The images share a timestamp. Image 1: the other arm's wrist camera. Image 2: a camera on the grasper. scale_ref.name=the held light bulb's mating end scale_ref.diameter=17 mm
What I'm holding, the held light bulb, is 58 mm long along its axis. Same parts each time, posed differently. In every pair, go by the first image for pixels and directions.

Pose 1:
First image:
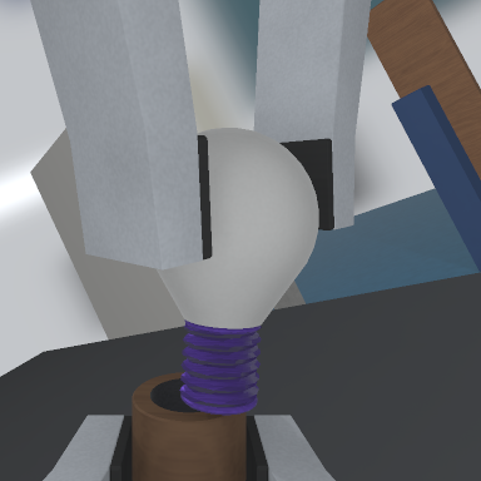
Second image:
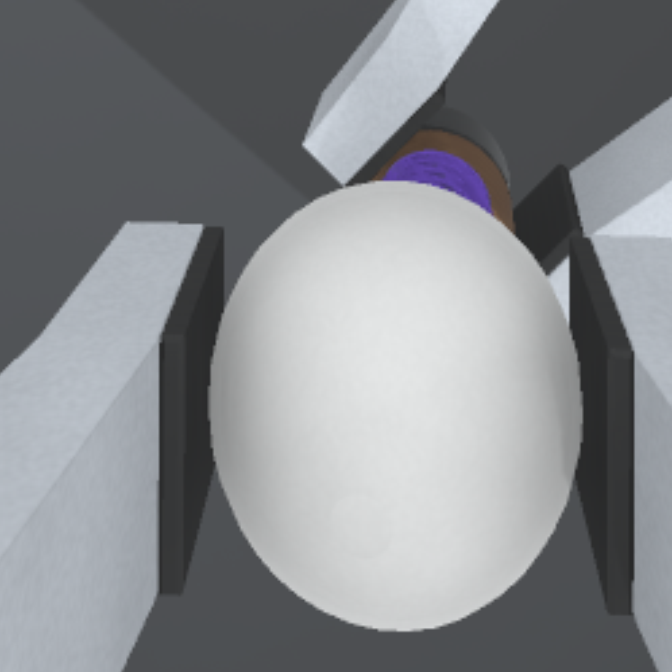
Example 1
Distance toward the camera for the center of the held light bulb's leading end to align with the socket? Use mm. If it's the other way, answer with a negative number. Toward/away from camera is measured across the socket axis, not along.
-8.3
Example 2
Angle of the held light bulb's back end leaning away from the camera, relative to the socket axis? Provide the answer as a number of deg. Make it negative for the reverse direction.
3
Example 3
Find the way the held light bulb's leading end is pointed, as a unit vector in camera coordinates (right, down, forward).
[-0.05, 1.00, -0.06]

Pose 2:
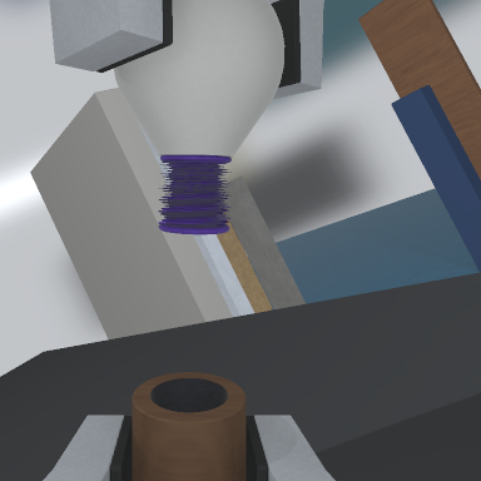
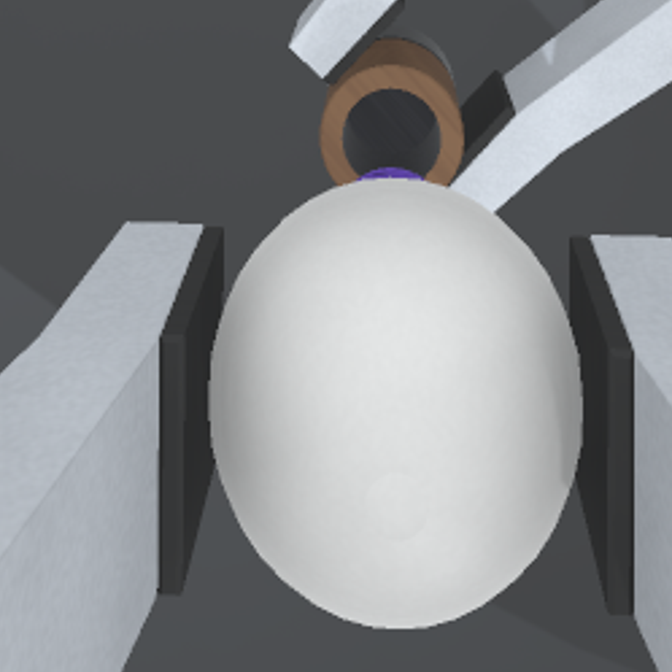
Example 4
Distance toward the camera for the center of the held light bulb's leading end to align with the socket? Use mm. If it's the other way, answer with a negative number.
-1.2
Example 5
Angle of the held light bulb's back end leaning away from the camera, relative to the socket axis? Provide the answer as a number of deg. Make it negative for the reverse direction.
-2
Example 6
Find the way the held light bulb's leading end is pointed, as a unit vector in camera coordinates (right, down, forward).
[-0.02, 1.00, 0.04]

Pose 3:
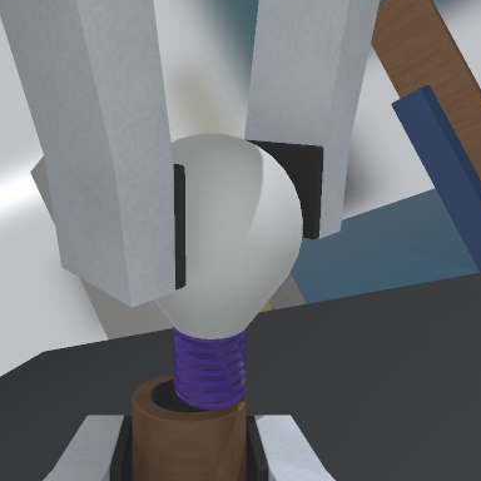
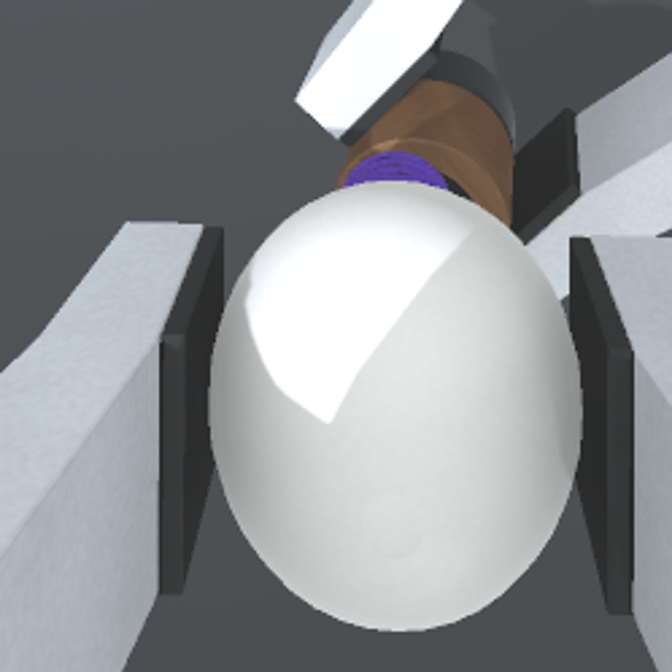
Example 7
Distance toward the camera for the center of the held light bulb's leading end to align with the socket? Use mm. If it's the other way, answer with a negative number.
-0.4
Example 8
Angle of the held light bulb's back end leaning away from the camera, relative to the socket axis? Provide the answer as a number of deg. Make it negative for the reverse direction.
-12
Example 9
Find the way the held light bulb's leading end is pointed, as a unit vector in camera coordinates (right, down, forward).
[0.01, 0.98, 0.20]

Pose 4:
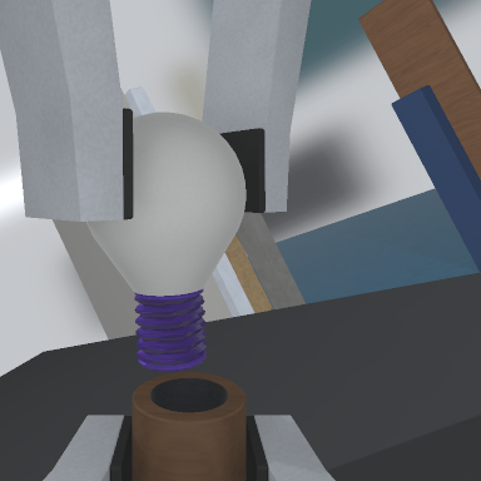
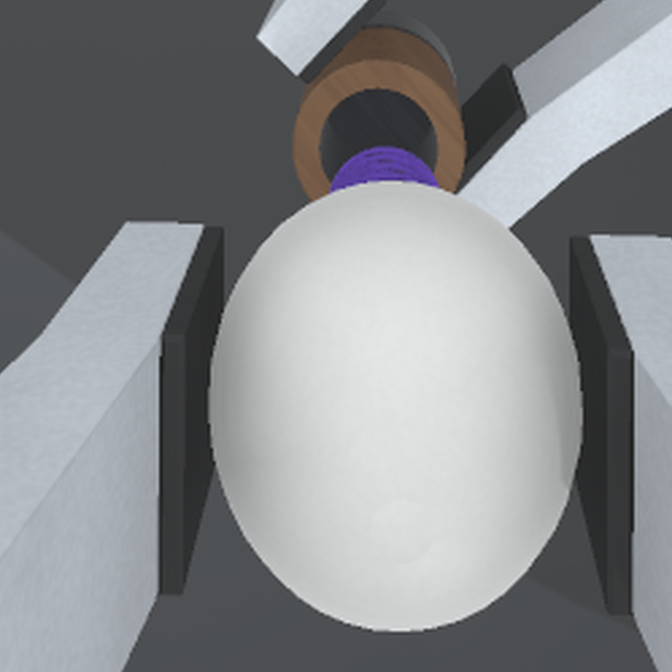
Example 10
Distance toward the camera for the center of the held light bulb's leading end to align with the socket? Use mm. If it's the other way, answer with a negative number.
2.8
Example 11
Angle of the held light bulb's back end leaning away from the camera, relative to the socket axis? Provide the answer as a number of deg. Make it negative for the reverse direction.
0
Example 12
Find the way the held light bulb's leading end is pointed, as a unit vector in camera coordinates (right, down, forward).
[0.05, 1.00, 0.00]

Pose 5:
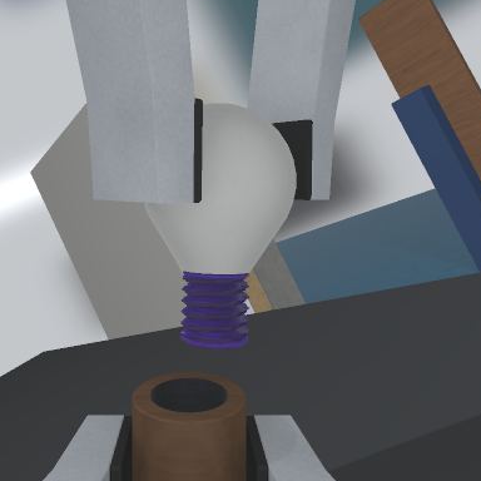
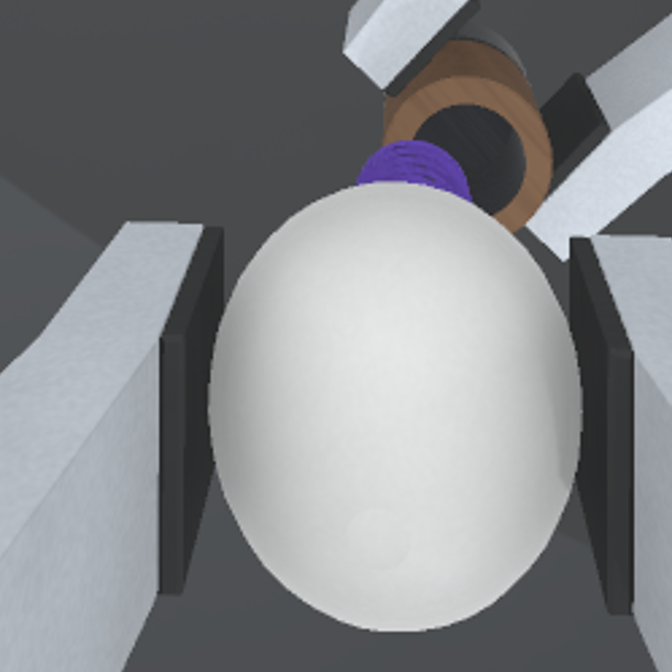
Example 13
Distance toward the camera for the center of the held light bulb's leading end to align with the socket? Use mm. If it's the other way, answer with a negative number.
5.9
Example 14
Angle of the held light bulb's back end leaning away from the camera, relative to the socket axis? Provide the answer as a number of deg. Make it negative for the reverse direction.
4
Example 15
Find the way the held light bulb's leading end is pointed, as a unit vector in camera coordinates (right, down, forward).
[-0.03, 1.00, -0.07]

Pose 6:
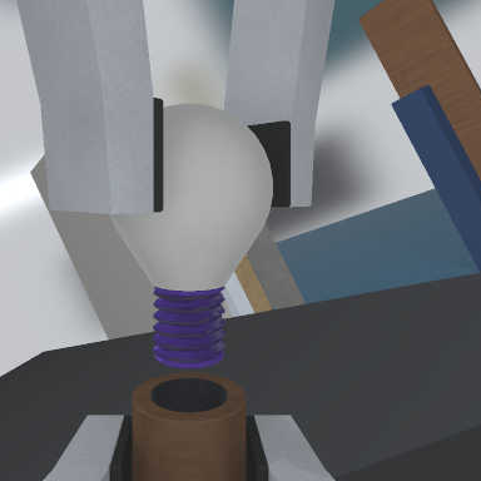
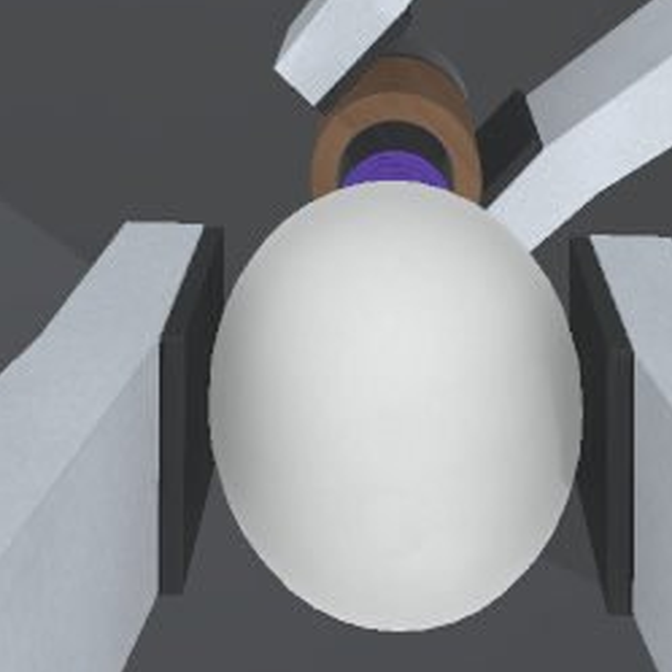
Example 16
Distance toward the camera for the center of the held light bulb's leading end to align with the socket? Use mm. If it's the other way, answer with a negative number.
0.0
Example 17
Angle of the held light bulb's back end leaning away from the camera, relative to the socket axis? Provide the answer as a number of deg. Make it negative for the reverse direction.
0
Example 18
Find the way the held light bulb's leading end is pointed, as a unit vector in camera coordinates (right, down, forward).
[0.00, 1.00, 0.00]
